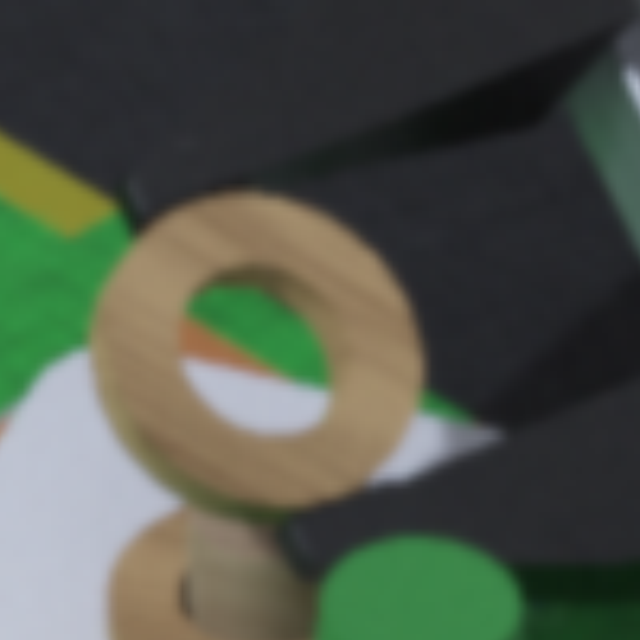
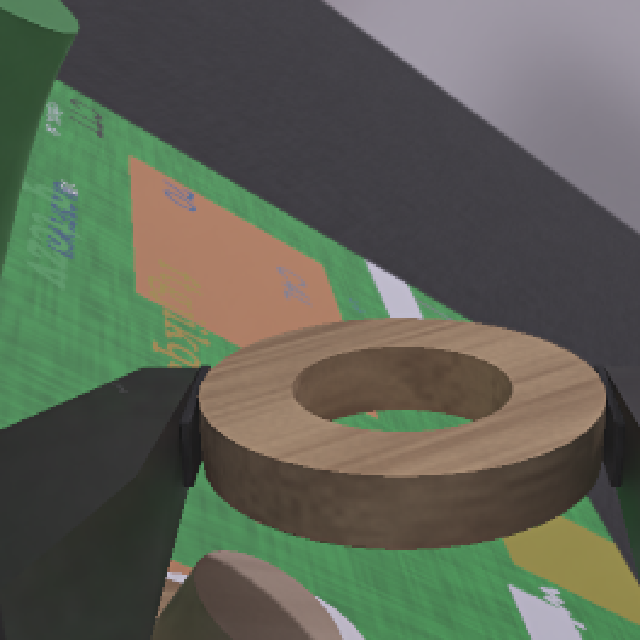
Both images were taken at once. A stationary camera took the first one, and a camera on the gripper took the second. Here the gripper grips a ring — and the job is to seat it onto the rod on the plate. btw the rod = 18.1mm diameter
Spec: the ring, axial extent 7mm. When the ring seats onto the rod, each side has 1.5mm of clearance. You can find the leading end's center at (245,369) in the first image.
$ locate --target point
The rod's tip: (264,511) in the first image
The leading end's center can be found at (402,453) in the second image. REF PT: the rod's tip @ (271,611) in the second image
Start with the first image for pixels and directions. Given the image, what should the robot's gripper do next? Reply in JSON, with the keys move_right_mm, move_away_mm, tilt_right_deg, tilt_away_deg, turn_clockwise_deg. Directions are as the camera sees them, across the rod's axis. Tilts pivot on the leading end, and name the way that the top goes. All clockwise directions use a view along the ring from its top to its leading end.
{"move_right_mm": 2.4, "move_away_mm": -0.2, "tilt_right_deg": -19, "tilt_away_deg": 30, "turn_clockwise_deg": 0}
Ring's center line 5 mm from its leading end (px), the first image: (259,354)
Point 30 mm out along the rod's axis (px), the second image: (441,384)
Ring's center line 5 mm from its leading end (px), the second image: (402,406)
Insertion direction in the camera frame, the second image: [-0.57, 0.76, 0.31]
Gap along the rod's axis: 21.4 mm
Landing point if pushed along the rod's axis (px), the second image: (284,609)
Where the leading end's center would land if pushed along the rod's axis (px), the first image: (245,510)
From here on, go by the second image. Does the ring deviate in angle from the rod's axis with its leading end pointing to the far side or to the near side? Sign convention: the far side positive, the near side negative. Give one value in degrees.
11
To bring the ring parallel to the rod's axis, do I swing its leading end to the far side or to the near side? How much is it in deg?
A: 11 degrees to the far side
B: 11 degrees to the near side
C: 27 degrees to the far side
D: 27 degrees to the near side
B
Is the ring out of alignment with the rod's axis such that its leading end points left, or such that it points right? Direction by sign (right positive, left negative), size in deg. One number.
33
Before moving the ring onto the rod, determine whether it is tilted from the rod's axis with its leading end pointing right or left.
Right
